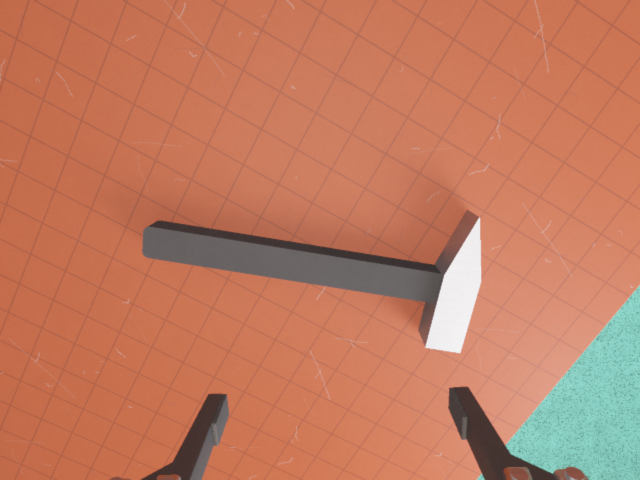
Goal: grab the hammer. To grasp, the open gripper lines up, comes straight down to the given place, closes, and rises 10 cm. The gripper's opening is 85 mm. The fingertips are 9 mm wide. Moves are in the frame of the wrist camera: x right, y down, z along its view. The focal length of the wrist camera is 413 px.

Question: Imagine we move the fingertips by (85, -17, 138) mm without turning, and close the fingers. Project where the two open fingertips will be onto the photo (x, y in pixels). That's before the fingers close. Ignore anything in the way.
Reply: (388, 304) and (507, 300)

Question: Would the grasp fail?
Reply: No
